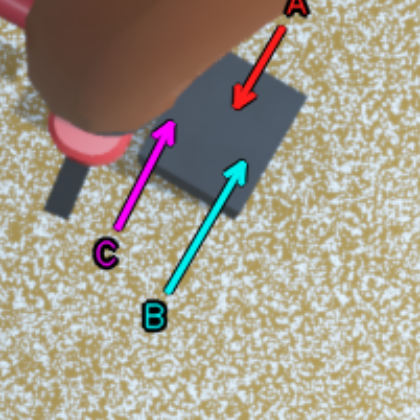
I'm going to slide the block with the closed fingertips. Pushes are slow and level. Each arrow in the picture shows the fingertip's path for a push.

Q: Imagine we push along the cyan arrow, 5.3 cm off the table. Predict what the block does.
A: It slides, and turns counterclockwise by about 20° (seen from above).

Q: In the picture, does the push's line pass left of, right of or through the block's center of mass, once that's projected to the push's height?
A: Right of it

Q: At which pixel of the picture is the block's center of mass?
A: (220, 131)

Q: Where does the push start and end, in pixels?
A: From (168, 291) to (242, 164)
